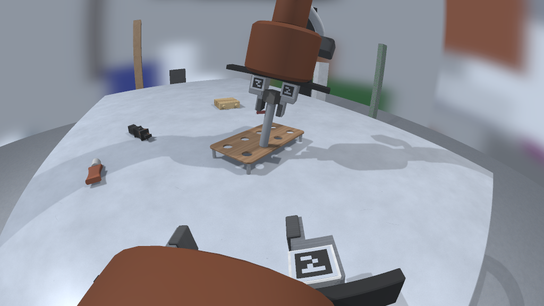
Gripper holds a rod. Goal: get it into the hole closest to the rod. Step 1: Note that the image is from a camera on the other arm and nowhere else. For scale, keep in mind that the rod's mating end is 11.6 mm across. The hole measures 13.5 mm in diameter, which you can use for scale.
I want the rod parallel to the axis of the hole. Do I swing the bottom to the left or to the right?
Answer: right
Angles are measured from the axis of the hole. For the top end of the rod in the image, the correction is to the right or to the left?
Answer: left
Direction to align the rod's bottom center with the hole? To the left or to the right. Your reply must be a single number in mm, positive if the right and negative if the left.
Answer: 0.8
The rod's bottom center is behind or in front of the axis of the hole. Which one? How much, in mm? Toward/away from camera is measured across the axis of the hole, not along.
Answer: Hard to tell from this view: probably between 13.0 mm in front and 2.0 mm behind. I'd look again from closer, or from another side.
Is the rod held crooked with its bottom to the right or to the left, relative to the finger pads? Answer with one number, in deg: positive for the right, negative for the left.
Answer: 2
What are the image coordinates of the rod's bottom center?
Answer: (263, 145)
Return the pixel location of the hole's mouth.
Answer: (264, 145)
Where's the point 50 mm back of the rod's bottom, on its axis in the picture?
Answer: (270, 109)
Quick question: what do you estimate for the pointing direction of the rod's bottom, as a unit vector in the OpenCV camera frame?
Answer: [-0.19, 0.90, 0.40]
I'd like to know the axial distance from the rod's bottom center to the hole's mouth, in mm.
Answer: 1.0 mm
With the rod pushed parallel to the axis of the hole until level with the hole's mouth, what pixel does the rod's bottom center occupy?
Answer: (263, 145)
